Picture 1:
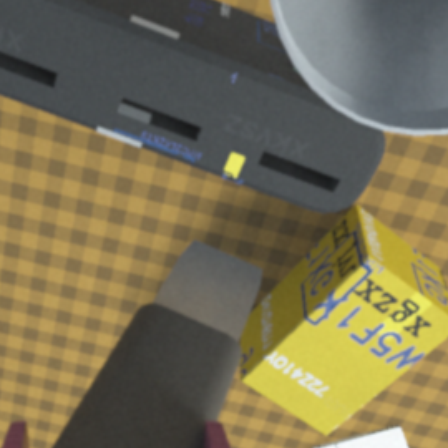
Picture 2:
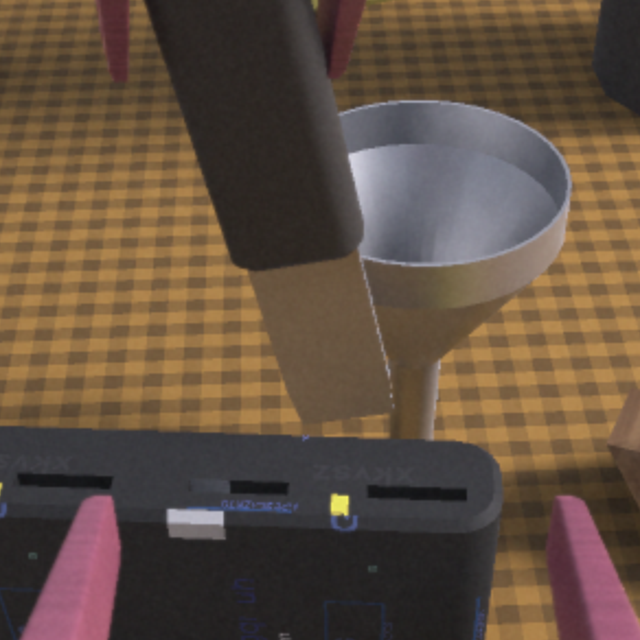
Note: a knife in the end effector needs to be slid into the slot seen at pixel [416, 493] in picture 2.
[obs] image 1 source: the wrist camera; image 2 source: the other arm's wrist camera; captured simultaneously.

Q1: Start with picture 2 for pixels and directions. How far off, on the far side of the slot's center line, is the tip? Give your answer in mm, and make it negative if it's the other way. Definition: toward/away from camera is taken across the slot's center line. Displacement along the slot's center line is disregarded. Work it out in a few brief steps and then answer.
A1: Picture 2: tip at (348, 417), slot at (416, 493)
Picture 1: tip at (227, 255), slot at (299, 172)
Let g be the gap along the axis, d the offset away from picture 2's camera, and s the offset to the right in picture 2
s ≈ -12.5 mm
In picture 2 it looks 12.0 mm out along the axis: 0.68 g + 0.73 d + 0.03 s = 12.0
In picture 1 it looks 13.7 mm out along the axis: 0.39 g - 0.78 d + 0.48 s = 13.7
Solving: g = 29.5 mm, d = -10.5 mm
Final answer: -10.5
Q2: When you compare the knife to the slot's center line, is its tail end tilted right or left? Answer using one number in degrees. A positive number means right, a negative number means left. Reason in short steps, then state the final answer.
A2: Tip at (348, 417)
50 mm back along its center line: (274, 160)
If it were straight, that would be at (346, 153)
The difference has a component of 71.3 px left
At about 7.26 px/mm, that's 71.3 / 7.26 = 9.8 mm
Its tail end leans asin(9.8 / 50) = 11° that way, so its tip points right
Final answer: -11
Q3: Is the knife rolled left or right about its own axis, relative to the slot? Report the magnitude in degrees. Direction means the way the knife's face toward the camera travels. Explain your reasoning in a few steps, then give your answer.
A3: Across its tip, its midline runs from (303, 423) to (393, 411)
Matched to the slot, that would run from (303, 422) to (393, 412)
So it's rolled about 2° right
Final answer: right, 2°
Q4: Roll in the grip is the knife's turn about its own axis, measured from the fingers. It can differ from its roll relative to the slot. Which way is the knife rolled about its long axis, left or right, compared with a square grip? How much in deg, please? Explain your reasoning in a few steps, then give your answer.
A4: Across its tip, its midline runs from (303, 423) to (393, 411)
Square in the fingers, that would run from (304, 432) to (391, 403)
So it's rolled about 17° left
Final answer: left, 17°
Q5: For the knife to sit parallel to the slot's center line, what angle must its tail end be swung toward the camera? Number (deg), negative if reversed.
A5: -1
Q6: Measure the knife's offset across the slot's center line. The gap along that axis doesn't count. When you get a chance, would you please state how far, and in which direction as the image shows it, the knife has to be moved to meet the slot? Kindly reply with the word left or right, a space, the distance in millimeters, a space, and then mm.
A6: right 12.5 mm
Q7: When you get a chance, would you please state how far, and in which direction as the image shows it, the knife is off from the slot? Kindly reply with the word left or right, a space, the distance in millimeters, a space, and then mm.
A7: left 12.5 mm
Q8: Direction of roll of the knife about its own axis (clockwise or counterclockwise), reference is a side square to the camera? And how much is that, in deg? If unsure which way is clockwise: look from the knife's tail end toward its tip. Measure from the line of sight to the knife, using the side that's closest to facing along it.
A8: clockwise, 12°
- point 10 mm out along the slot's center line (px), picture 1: (301, 190)
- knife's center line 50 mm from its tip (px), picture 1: (163, 386)
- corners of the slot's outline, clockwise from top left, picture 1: (263, 150), (340, 179), (333, 193), (257, 164)
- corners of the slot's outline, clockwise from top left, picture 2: (366, 485), (467, 488), (467, 501), (366, 498)
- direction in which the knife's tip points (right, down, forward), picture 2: [0.21, 0.66, 0.72]
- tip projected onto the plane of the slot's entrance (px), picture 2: (348, 533)
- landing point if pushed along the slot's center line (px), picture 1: (230, 195)
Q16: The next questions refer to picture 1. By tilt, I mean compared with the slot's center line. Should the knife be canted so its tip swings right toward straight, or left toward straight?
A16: Left
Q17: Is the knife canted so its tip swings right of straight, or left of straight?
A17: Right
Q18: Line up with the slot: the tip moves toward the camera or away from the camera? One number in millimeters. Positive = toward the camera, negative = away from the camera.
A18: 4.1
